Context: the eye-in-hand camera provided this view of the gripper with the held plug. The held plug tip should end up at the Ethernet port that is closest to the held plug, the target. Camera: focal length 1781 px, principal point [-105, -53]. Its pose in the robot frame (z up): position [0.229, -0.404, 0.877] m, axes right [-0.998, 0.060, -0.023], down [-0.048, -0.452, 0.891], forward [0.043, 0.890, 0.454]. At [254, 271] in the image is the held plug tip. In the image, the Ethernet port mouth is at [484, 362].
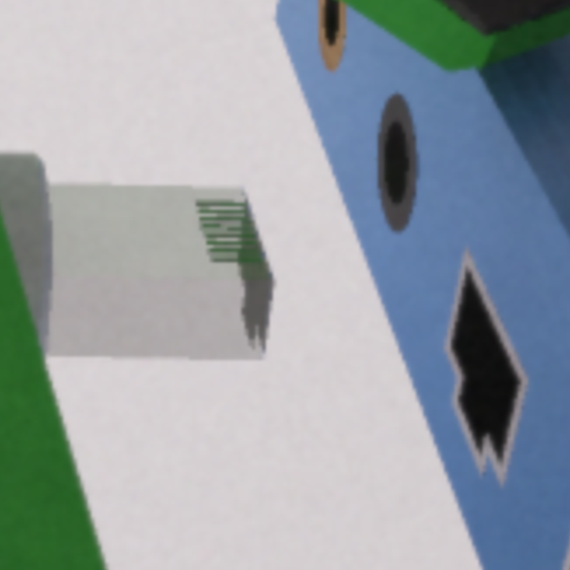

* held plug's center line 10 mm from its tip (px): [113, 268]
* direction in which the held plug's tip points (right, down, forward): [1.00, 0.02, 0.01]
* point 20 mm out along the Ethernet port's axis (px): [192, 356]
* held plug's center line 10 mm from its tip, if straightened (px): [113, 268]
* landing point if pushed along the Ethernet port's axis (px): [467, 276]
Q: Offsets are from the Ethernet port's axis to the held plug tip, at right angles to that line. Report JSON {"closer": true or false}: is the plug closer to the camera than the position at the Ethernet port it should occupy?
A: {"closer": false}
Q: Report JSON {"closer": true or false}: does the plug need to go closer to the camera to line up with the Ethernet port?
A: {"closer": true}
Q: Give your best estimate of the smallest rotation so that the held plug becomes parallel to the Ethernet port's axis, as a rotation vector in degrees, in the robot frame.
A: [0, 0, 0]
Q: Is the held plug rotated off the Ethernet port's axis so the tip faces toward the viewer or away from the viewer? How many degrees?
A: 0°
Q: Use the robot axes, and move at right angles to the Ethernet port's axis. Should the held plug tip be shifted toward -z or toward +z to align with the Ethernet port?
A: +z
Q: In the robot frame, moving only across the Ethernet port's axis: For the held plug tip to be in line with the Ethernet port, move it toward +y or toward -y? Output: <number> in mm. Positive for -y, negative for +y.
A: 6
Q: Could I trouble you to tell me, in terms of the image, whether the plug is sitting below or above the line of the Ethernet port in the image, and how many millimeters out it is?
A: Above, 6 mm
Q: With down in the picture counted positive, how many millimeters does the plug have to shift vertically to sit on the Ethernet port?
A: 6 mm
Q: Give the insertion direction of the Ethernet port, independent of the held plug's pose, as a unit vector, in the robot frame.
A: [-1.00, 0.05, 0.00]
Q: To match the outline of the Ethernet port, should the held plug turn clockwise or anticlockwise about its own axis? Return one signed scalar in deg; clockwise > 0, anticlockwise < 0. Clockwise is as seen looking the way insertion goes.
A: 3
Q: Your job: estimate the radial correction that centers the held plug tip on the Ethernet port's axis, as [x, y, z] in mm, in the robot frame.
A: [-0.3, -5.9, 2.8]
